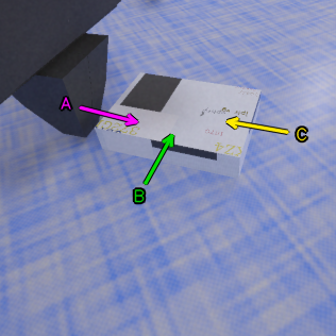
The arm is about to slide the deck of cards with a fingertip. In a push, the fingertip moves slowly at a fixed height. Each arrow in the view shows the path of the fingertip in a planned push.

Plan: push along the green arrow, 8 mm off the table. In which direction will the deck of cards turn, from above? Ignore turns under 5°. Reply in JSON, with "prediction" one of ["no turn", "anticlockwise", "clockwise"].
{"prediction": "no turn"}
